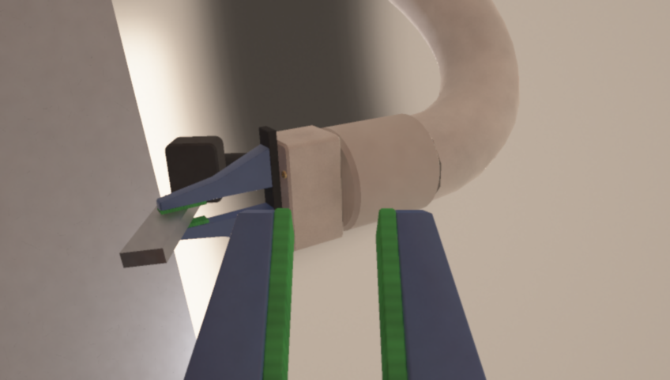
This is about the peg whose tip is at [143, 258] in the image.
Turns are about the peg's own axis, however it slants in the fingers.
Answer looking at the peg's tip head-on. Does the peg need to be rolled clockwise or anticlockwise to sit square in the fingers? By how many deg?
Clockwise, 5 degrees
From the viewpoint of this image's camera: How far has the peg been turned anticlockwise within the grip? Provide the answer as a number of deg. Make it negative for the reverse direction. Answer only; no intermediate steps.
5
